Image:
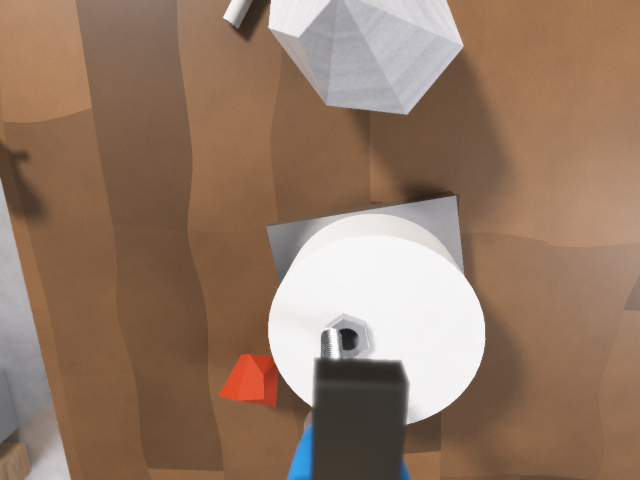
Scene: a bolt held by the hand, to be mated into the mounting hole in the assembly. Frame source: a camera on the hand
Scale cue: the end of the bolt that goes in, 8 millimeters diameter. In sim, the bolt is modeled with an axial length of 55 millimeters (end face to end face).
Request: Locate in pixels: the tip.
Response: (331, 336)

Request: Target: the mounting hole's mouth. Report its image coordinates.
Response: (346, 339)

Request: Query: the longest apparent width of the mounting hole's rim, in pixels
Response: 25 px

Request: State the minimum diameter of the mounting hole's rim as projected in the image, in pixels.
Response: 22 px

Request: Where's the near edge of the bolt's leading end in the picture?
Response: (332, 327)

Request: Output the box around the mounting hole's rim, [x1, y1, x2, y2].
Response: [334, 328, 359, 350]

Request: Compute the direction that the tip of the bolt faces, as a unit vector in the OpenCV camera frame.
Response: [0.01, -0.23, 0.97]

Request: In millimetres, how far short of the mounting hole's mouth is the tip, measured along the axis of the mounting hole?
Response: 2.3 mm

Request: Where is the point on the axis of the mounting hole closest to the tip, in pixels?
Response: (346, 342)

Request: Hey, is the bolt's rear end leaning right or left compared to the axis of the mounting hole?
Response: right

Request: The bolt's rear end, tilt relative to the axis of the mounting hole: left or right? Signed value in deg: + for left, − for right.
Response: -6

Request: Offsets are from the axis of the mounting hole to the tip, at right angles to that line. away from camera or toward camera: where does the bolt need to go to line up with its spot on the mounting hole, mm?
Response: away from camera, 1.6 mm

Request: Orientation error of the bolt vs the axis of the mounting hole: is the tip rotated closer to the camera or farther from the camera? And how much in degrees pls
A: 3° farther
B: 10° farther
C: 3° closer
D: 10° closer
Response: A

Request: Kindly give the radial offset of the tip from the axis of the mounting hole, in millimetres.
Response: 6.3 mm
